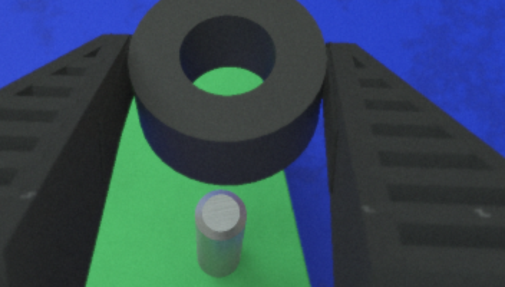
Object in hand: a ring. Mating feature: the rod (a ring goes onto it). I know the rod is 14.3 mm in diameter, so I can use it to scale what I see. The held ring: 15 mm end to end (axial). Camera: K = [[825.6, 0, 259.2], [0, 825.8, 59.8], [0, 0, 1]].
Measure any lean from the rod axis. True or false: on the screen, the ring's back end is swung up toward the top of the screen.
True

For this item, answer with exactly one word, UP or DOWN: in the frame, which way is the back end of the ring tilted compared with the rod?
UP

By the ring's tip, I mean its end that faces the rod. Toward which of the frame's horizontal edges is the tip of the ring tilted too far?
Toward the bottom edge

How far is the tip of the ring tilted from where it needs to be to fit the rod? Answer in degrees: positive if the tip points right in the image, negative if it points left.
+2°

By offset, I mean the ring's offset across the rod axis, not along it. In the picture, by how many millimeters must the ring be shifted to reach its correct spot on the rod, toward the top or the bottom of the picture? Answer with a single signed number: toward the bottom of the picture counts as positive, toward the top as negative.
-4.4 mm

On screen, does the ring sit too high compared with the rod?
No

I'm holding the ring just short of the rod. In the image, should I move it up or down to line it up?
up
